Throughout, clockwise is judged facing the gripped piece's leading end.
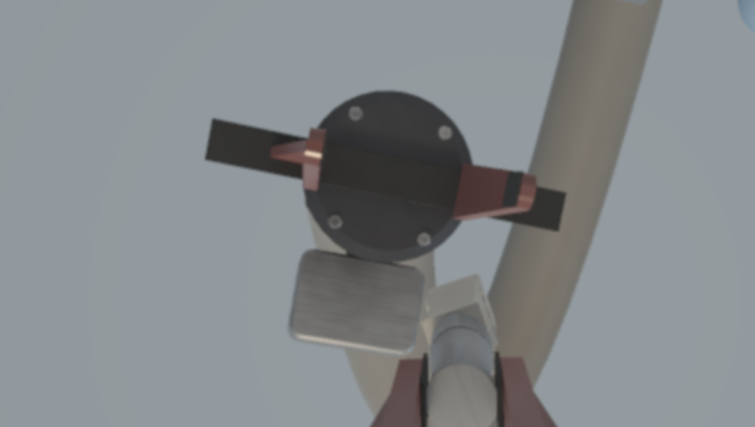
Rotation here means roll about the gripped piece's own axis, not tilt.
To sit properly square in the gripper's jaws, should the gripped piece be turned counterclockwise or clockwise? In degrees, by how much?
Counterclockwise, 18°
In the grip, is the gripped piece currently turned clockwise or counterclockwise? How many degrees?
Clockwise, 18°
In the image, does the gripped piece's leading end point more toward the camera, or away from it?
Away
